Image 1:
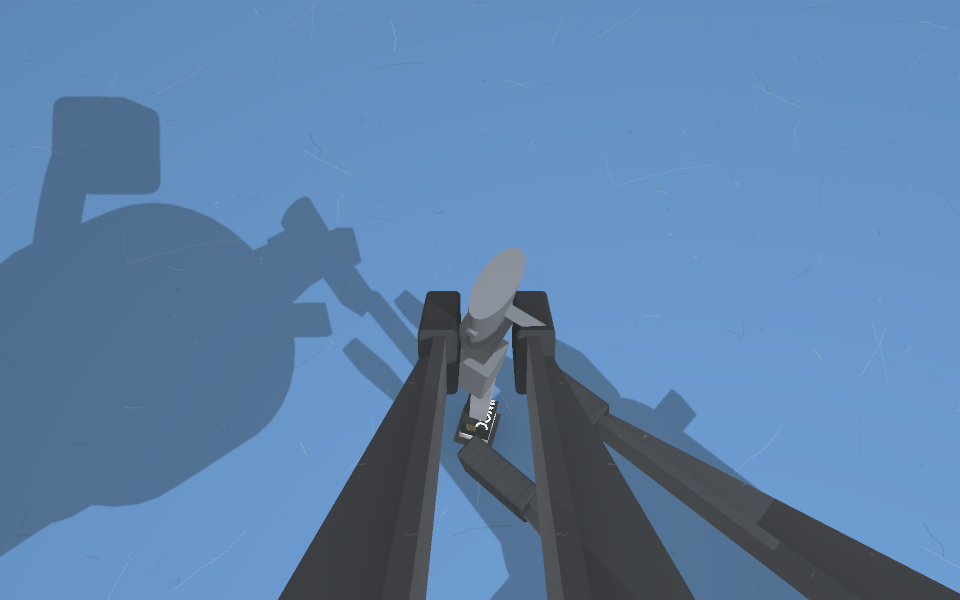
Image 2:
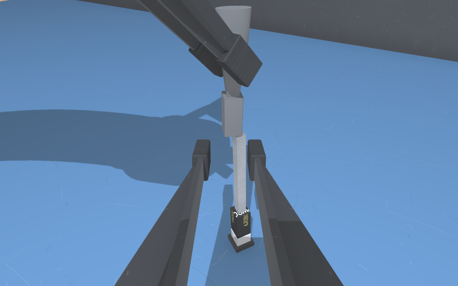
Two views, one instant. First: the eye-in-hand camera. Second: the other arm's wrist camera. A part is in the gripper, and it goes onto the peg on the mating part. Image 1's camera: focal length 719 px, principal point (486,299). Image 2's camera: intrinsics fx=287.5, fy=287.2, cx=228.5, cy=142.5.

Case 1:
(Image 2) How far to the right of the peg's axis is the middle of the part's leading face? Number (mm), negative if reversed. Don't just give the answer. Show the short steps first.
Leading end at (231,131), peg at (239,133)
Gap along the axis ≈ 1.4 mm
Pushed straight on, it lands at (231,133)
Its miss has a component of 7.1 px left
Scale that way ≈ 1.75 px/mm
Offset = 7.1 / 1.75 = 4.1 mm
=> -4.1
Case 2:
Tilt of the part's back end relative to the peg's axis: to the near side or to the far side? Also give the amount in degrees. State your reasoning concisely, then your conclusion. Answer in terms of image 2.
If it were straight, the part would be seen about 56° from end-on
It's seen about 55° from end-on
Its back end leans 56 - 55 = 1° to the near side, so its leading end points to the far side
=> near side, 1°
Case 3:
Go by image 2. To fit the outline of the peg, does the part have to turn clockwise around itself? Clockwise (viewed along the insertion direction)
no
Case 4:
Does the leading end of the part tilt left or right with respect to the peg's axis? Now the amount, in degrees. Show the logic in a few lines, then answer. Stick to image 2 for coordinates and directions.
Leading end at (231,131)
50 mm back along its center line: (233,43)
If it were straight, that would be at (228,42)
The difference has a component of 4.3 px right
At about 2.16 px/mm, that's 4.3 / 2.16 = 2.0 mm
Its back end leans asin(2.0 / 50) = 2° that way, so its leading end points left
=> left, 2°
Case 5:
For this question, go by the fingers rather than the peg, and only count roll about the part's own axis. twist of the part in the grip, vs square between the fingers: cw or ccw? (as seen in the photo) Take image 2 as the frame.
cw
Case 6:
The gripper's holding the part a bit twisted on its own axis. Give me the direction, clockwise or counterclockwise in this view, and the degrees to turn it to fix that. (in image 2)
Counterclockwise, 32°
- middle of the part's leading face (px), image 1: (475,374)
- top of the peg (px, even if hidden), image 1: (486,365)
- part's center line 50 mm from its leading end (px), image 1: (490,311)
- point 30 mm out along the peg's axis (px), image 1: (490,333)
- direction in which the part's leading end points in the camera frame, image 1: [-0.08, 0.35, 0.93]
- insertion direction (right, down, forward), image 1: [-0.04, 0.33, 0.94]
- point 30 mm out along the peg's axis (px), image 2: (238,85)
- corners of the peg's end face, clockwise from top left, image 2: (232,132), (241,130), (245,135), (236,137)
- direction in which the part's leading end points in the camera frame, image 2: [0.00, 0.79, 0.61]
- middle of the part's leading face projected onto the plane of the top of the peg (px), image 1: (474,375)
